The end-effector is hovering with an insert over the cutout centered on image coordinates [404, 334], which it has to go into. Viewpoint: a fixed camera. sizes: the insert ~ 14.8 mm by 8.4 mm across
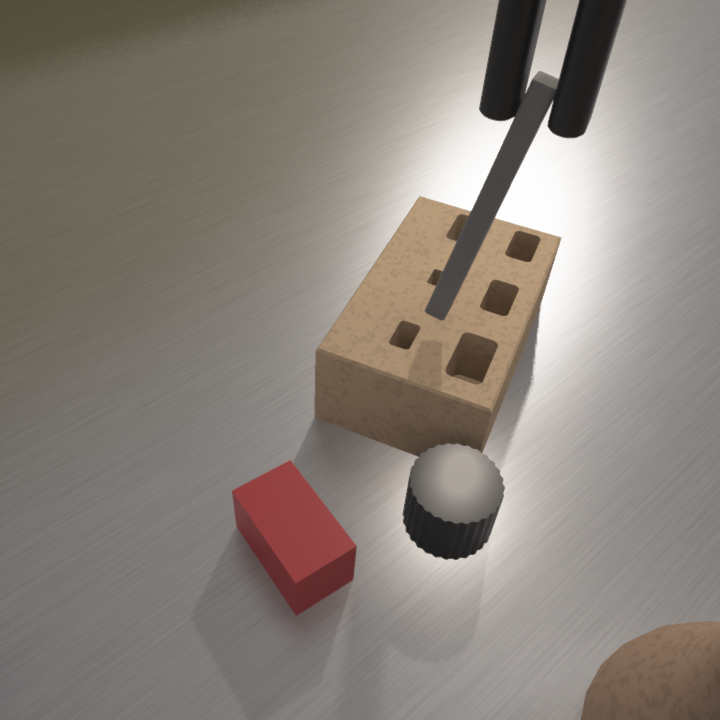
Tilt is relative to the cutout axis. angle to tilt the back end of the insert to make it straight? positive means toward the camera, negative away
+10°

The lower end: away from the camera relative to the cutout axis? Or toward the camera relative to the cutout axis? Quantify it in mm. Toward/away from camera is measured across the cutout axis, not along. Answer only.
Away, 6 mm

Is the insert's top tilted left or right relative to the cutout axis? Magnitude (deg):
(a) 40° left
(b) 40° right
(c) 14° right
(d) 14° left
c

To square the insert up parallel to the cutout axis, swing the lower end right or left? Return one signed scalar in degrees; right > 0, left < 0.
+14

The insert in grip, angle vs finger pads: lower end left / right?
Left
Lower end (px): [438, 308]
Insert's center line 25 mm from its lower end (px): [463, 255]
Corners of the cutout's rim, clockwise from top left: [401, 319], [421, 326], [408, 350], [387, 343]
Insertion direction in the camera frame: [-0.05, 0.68, 0.73]
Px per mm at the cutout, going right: 2.5
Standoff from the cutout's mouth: 11 mm
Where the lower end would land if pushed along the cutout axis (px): [434, 328]
